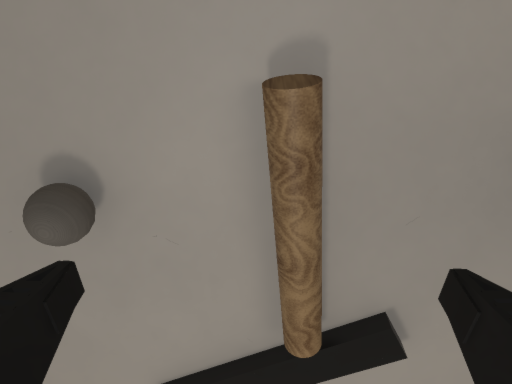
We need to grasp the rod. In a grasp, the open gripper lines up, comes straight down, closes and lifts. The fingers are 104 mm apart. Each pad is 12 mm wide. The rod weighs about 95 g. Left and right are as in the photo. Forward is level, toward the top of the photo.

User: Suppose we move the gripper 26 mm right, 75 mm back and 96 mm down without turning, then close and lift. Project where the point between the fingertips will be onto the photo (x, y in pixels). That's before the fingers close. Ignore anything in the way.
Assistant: (302, 255)

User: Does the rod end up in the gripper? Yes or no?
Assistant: No

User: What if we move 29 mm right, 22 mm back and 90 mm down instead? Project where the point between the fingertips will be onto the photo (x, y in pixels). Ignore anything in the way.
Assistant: (315, 188)
